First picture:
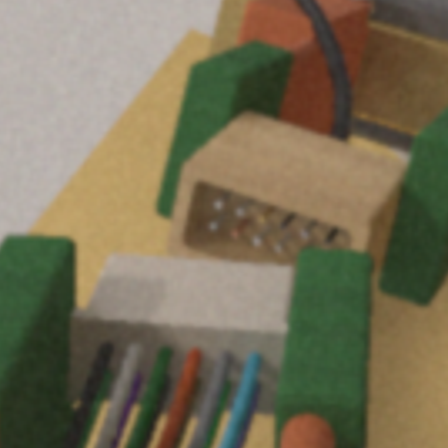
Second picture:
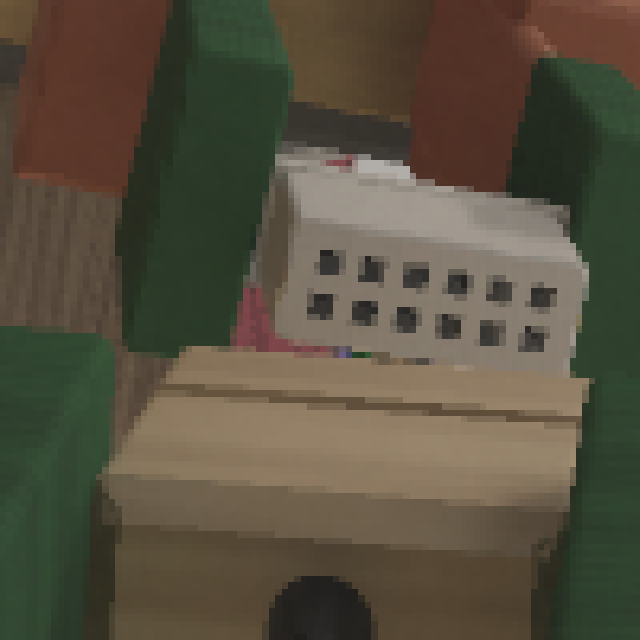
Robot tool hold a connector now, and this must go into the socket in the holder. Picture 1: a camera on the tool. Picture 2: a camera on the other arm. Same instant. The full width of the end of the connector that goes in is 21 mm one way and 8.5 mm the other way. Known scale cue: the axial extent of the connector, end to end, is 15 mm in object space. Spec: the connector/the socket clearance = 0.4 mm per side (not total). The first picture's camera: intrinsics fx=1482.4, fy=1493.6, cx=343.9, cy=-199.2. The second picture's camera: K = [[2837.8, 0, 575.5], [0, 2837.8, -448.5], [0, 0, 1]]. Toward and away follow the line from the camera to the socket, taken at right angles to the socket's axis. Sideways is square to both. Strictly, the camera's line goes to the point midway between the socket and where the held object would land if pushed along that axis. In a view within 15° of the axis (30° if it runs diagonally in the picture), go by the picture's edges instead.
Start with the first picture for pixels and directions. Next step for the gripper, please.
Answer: Swing the connector's back end 14 degrees to the left and 3 degrees toward the top of the picture, pivoting on its leading end. Twist it 9 degrees clockwise, as seen from its back end. Shift the connector 1 mm to the left and 3 mm toward the bottom of the picture. Then push it straight in.
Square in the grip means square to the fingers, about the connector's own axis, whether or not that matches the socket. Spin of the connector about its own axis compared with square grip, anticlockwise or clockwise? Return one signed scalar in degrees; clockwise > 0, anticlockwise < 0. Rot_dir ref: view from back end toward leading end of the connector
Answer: 2
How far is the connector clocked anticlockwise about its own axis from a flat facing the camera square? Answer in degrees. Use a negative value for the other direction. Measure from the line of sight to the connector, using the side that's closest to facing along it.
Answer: 12
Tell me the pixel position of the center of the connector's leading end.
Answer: (200, 294)
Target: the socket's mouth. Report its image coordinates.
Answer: (265, 238)
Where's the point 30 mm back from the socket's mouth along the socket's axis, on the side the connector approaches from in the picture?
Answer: (175, 342)
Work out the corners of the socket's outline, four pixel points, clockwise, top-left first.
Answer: (194, 178), (354, 231), (338, 300), (180, 245)
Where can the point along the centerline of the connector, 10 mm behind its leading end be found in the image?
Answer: (187, 340)
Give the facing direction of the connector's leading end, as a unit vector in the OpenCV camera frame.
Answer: [0.04, -0.15, 0.99]
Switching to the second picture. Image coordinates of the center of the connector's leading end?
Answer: (432, 302)
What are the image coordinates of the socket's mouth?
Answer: (382, 468)
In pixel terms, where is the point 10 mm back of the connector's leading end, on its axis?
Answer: (414, 260)
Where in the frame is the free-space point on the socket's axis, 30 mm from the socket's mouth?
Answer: (438, 321)
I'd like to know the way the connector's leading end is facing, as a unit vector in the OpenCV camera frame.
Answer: [0.18, 0.04, -0.98]
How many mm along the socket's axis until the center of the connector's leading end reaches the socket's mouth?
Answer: 24 mm
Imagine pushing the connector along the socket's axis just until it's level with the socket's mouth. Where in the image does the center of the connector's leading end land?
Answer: (385, 418)
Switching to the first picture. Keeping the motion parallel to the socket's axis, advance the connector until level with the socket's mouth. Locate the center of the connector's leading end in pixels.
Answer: (270, 216)
